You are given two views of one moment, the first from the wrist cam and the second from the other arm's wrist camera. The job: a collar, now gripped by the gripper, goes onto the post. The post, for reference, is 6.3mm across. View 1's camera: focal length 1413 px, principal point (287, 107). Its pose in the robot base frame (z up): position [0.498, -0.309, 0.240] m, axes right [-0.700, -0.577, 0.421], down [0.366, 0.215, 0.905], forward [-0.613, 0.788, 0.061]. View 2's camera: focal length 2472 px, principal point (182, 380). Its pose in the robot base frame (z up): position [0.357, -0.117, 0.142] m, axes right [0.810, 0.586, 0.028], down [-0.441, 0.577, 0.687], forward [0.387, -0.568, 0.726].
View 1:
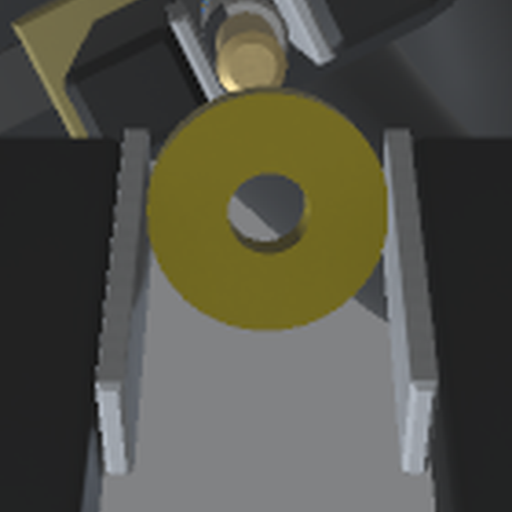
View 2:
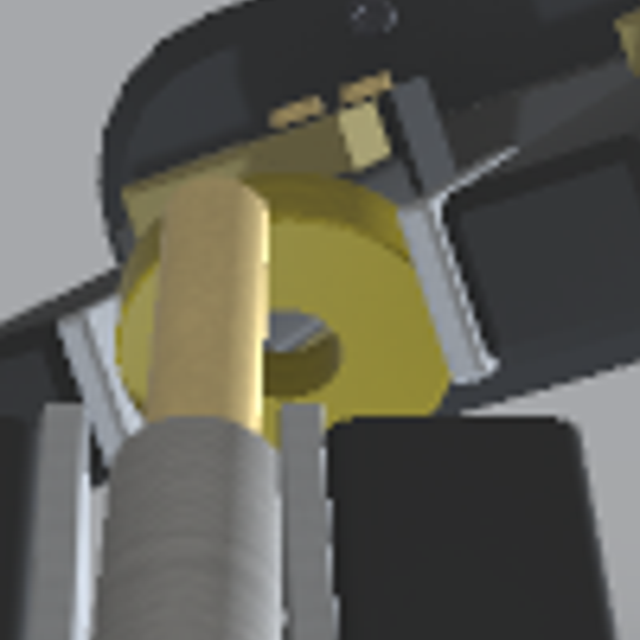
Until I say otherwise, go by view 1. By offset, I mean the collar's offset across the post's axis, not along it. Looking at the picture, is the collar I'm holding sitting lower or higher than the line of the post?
lower
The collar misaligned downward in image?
Yes
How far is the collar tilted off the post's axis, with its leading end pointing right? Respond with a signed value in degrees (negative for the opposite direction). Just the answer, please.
-1.7
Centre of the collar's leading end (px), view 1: (265, 202)
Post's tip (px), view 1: (252, 67)
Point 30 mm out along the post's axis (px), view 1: (264, 120)
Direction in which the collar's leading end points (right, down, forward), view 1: [-0.08, -0.15, 0.99]
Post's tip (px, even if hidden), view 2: (216, 209)
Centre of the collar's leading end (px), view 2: (284, 355)
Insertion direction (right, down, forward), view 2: [-0.05, 0.65, -0.75]
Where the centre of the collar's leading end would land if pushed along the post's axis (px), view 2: (284, 359)
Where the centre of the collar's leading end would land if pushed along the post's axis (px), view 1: (265, 200)
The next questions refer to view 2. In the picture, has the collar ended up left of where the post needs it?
No
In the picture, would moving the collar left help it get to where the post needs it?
Yes
